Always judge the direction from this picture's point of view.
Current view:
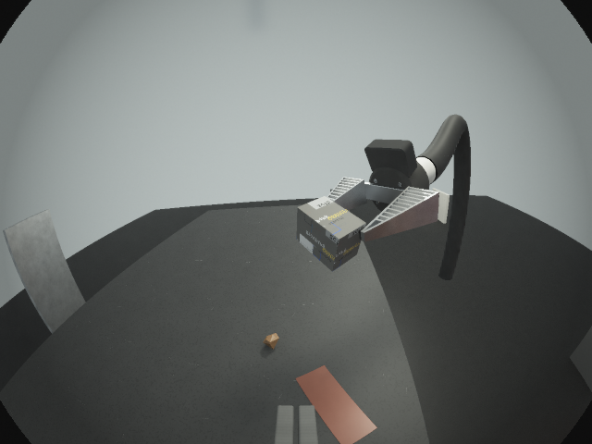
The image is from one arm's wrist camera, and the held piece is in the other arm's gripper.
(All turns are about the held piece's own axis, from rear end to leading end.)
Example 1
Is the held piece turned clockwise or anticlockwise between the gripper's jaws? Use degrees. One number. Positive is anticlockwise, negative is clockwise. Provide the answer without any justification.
-18.3
